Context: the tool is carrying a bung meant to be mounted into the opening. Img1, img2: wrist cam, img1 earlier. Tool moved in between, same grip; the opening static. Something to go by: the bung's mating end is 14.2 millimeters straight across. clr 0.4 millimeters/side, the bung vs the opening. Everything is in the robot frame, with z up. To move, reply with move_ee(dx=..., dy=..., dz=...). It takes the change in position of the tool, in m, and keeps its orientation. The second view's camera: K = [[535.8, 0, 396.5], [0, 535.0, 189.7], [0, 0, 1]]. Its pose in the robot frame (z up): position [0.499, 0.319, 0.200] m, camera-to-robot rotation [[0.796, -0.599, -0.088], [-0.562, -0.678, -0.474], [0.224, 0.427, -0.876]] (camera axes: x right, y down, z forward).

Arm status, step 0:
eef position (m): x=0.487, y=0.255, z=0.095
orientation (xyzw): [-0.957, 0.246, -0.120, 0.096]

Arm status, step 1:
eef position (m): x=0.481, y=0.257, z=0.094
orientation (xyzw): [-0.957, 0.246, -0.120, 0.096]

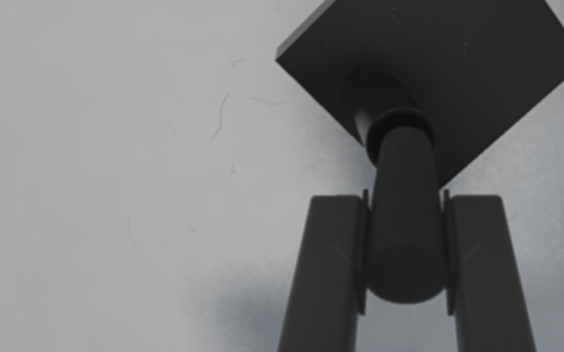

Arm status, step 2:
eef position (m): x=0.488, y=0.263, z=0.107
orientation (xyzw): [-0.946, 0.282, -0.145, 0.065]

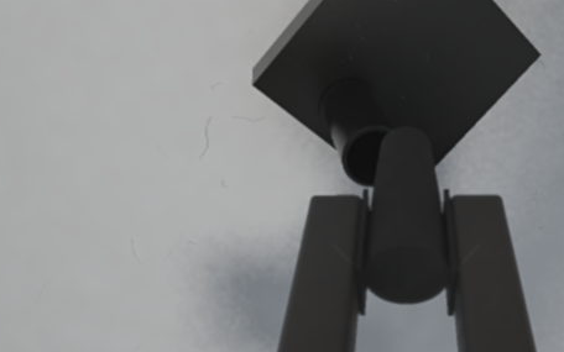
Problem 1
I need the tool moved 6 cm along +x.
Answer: move_ee(dx=0.060, dy=0.000, dz=0.000)

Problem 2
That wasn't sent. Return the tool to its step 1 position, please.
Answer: move_ee(dx=-0.007, dy=-0.006, dz=-0.013)
